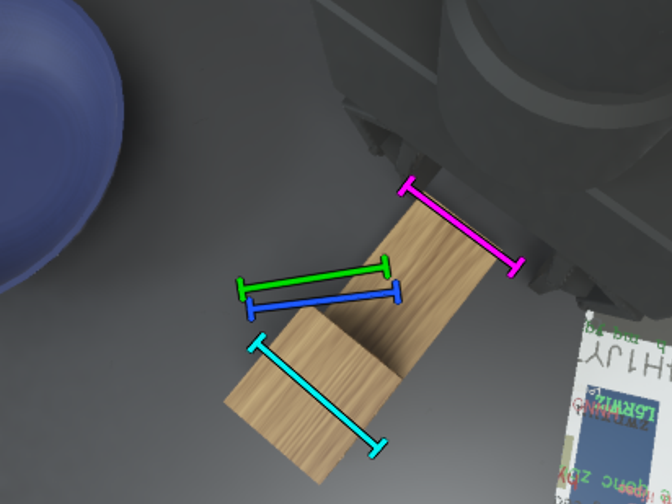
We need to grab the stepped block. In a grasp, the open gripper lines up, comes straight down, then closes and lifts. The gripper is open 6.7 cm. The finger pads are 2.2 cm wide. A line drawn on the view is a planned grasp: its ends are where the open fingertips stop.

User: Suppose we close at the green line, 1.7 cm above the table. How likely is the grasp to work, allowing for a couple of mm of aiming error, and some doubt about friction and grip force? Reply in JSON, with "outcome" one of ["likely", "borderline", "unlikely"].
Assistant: {"outcome": "unlikely"}
